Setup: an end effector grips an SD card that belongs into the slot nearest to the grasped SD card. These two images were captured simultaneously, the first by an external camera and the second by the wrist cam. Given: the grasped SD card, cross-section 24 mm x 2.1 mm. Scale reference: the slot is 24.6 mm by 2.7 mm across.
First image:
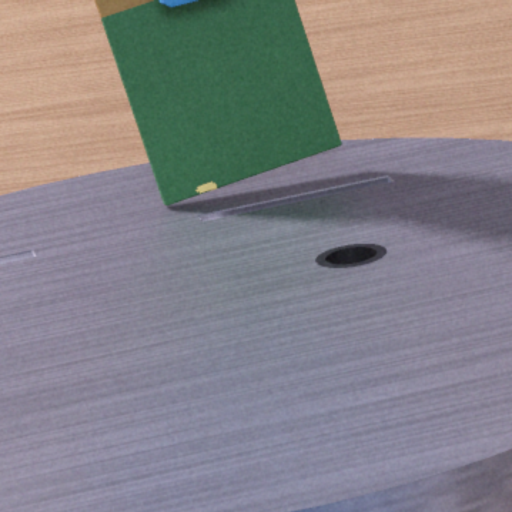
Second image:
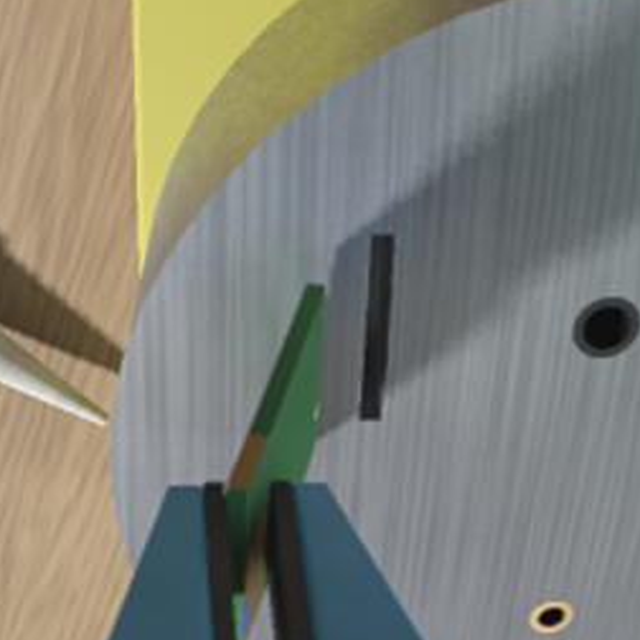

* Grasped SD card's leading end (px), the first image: (253, 175)
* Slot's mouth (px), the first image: (296, 198)
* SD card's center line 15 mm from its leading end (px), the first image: (216, 63)
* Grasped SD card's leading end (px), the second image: (311, 367)
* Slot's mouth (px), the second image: (377, 332)
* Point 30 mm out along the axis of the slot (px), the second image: (399, 494)
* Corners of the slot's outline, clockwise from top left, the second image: (370, 235), (395, 235), (381, 420), (358, 420)
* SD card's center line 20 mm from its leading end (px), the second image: (268, 488)
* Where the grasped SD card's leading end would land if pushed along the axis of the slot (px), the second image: (311, 358)
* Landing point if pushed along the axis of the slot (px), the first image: (255, 189)
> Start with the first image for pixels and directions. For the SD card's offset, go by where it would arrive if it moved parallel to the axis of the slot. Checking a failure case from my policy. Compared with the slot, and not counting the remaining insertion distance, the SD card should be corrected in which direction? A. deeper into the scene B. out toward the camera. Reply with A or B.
B
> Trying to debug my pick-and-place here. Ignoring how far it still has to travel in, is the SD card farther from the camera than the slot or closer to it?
Farther
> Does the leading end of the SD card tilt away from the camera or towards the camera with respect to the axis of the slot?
Towards
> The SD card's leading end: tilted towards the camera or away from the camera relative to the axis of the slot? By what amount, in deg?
12.2° towards
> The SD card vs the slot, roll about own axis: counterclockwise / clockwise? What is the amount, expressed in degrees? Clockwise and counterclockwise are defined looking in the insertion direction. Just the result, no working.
1.1° clockwise
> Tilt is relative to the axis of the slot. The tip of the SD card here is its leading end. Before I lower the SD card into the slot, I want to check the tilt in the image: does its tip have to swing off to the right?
No
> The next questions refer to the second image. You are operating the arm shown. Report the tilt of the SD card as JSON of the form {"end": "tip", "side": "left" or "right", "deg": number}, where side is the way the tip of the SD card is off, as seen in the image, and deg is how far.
{"end": "tip", "side": "right", "deg": 14.5}
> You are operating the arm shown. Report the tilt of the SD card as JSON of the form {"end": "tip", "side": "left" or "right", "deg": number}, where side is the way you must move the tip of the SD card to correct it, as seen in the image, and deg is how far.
{"end": "tip", "side": "left", "deg": 14.5}
